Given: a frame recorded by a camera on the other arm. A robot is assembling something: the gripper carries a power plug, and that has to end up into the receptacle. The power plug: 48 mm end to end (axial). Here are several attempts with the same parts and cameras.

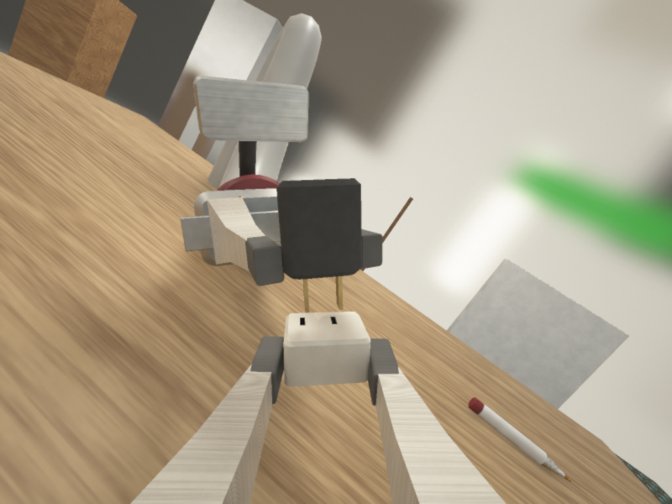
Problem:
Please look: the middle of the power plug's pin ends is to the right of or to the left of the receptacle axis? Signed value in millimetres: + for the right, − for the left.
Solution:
2.0

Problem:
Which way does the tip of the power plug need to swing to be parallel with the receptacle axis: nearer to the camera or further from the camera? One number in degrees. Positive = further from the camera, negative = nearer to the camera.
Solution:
-1

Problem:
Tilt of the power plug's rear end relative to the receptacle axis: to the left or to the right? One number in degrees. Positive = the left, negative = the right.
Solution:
3

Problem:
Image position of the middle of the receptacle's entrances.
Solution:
(318, 320)

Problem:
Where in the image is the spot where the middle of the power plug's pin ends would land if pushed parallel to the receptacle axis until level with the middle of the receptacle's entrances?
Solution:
(323, 326)

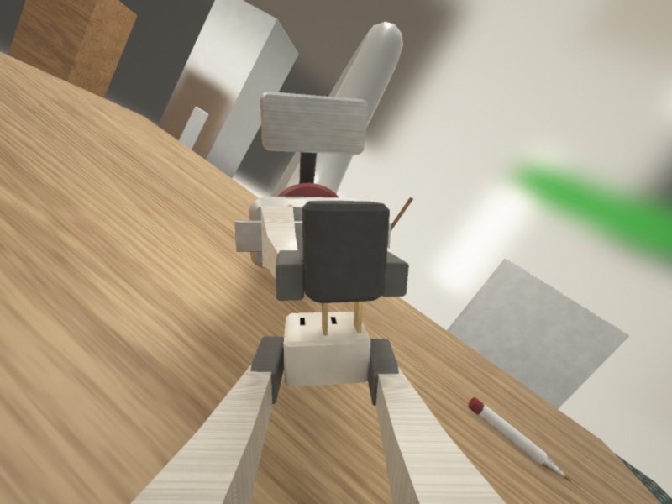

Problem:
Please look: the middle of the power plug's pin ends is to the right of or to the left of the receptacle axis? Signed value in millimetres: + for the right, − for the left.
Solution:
9.1

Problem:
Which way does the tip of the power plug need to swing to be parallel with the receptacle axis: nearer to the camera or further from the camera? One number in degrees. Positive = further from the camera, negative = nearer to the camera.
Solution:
0

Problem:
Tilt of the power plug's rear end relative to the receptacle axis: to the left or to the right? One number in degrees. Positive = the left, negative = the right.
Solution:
0

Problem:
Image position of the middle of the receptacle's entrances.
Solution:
(318, 320)

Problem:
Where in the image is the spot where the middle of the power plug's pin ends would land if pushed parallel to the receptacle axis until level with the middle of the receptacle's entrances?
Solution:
(341, 331)

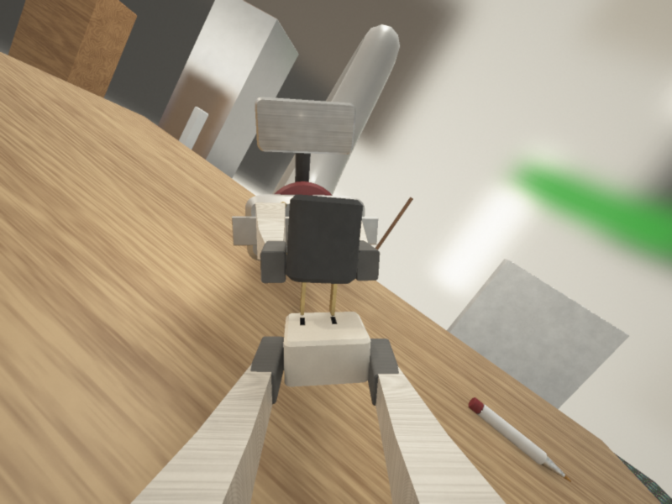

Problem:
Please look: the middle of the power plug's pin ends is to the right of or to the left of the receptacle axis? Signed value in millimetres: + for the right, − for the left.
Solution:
-0.6

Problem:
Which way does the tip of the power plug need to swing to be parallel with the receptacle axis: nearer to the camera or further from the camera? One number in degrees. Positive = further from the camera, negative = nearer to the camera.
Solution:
4

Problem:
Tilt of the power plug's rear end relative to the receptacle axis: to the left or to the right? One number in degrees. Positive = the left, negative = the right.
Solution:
-4

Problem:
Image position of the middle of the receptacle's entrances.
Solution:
(318, 320)

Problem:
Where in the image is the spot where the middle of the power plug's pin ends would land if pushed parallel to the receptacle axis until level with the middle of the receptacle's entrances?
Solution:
(316, 315)

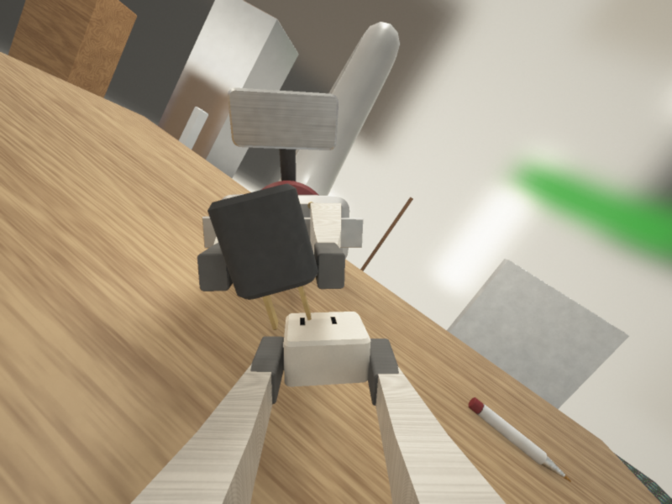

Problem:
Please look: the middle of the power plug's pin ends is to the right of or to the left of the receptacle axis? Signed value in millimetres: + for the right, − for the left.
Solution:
-9.8

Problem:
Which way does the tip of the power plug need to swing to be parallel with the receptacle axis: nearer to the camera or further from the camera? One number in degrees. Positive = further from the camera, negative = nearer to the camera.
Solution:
0

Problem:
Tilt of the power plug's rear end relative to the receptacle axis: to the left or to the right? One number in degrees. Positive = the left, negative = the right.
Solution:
15

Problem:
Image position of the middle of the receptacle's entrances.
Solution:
(318, 320)

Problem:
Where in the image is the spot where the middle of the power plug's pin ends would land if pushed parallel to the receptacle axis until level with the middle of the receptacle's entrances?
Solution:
(292, 332)

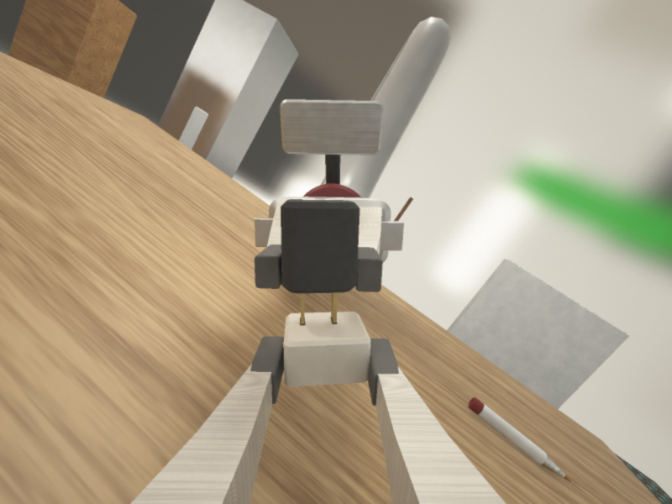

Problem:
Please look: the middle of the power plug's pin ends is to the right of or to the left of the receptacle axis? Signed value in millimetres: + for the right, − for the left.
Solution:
0.0

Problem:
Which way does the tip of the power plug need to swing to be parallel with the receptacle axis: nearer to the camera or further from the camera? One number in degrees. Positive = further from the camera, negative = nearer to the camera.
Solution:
0

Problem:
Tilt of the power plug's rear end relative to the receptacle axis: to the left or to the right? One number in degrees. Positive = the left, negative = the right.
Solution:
0

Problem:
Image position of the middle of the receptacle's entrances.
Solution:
(318, 320)

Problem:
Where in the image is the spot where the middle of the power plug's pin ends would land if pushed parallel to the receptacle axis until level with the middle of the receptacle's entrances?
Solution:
(318, 321)

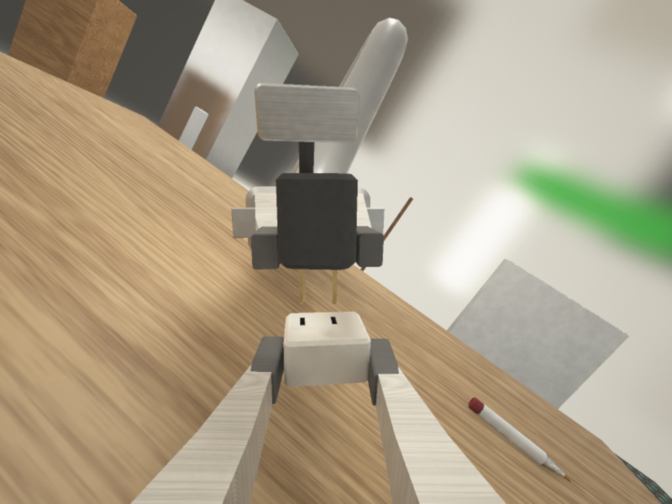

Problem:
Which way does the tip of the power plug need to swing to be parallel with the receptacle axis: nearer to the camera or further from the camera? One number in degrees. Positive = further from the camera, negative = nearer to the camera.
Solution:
1

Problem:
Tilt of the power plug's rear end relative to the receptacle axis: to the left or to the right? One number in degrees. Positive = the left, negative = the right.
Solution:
1

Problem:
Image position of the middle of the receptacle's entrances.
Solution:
(318, 320)

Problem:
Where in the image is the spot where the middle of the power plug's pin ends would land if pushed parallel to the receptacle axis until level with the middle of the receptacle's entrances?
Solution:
(318, 322)

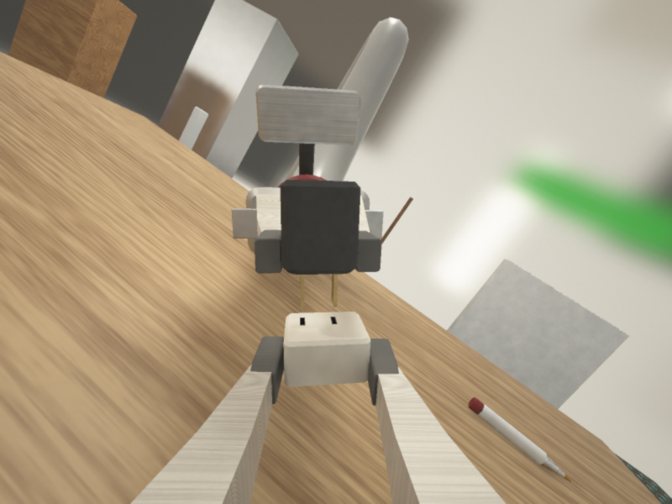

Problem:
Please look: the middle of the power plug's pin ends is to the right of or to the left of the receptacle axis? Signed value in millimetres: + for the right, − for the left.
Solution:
0.0

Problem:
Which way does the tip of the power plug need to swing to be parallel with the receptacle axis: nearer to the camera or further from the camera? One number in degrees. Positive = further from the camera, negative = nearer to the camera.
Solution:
0

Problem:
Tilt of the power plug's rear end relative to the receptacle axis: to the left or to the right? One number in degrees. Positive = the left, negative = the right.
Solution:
0

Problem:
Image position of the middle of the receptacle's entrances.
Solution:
(318, 320)

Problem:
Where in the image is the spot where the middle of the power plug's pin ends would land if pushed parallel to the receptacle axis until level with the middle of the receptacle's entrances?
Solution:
(318, 320)
